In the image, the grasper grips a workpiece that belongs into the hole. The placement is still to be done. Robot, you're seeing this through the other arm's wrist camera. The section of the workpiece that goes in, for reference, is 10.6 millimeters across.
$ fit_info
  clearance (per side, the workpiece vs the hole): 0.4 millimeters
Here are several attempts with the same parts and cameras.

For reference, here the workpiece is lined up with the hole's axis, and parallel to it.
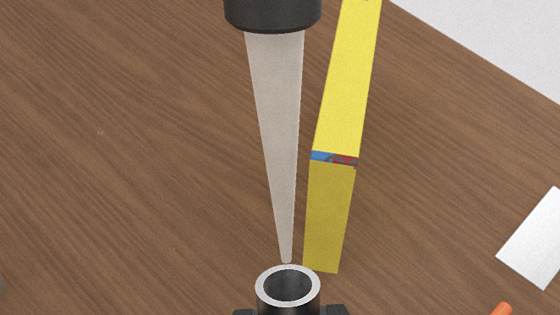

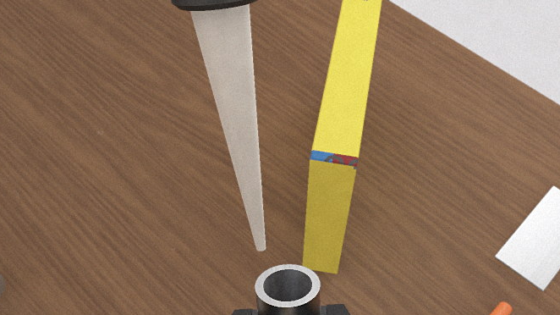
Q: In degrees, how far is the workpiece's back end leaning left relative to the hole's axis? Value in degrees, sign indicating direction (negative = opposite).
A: 4

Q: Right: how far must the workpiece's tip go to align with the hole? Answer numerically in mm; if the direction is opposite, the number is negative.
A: 5.5
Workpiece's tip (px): (261, 248)
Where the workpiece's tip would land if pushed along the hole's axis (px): (263, 278)
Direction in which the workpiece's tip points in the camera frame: [0.08, 0.84, 0.53]

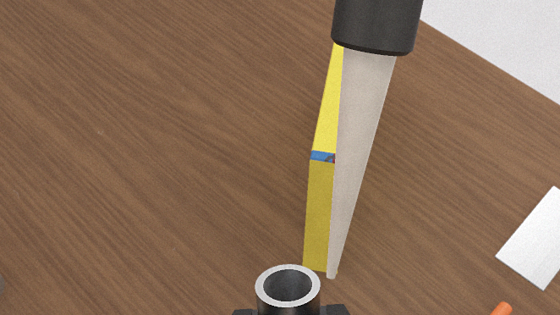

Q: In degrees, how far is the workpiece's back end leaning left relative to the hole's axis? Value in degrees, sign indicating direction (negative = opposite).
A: -9

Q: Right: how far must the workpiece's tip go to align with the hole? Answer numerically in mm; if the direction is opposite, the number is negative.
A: -10.1
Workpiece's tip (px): (330, 276)
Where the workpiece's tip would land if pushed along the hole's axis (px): (330, 277)
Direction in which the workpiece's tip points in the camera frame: [-0.15, 0.88, 0.45]

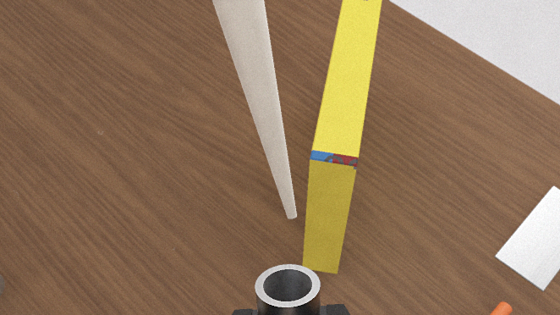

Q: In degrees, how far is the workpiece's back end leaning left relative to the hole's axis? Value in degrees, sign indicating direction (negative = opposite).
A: 11

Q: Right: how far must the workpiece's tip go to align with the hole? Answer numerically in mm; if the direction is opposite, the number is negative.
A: -1.8
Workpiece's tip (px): (292, 217)
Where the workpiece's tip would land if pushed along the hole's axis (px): (294, 275)
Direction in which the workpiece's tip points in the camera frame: [0.20, 0.89, 0.41]

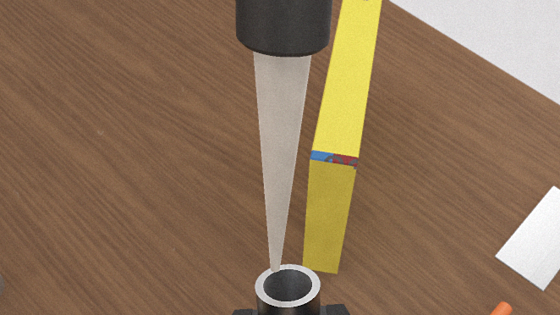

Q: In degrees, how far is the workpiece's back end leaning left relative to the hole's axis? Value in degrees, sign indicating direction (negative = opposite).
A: -5

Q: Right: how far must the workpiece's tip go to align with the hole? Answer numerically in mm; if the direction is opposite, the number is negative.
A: 2.7
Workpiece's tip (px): (275, 269)
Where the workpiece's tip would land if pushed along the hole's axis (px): (275, 280)
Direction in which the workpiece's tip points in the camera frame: [-0.08, 0.79, 0.60]

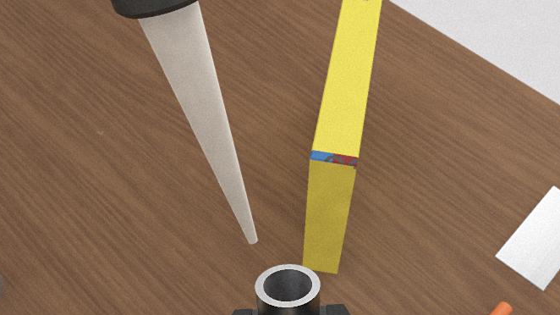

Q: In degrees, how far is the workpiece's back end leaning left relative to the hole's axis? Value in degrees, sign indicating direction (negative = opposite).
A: 12

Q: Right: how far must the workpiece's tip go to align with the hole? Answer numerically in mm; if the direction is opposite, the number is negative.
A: 7.1
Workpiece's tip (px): (253, 241)
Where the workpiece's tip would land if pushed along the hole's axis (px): (256, 280)
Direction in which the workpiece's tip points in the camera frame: [0.20, 0.76, 0.62]

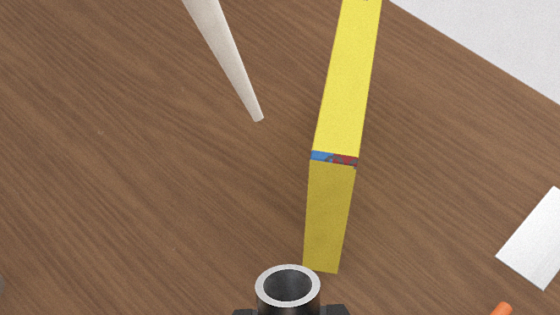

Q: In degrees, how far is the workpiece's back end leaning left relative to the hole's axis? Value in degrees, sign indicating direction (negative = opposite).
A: 22

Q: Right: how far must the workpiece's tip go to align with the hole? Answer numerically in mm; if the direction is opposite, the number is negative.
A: 3.9
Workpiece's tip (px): (259, 119)
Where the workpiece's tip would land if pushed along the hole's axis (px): (269, 259)
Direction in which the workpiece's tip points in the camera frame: [0.39, 0.81, 0.43]

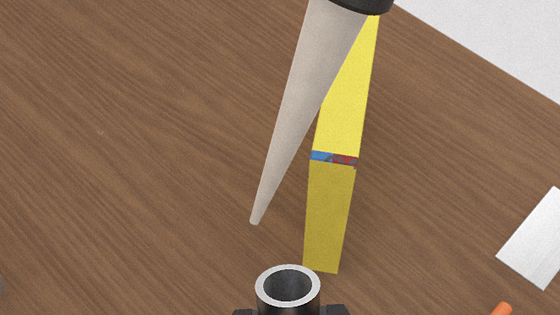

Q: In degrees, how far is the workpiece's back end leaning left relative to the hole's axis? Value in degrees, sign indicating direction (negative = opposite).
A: -21

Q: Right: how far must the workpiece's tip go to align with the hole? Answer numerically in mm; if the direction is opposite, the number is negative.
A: 6.6
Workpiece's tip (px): (254, 221)
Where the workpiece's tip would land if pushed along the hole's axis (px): (258, 272)
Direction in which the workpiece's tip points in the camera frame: [-0.37, 0.71, 0.60]
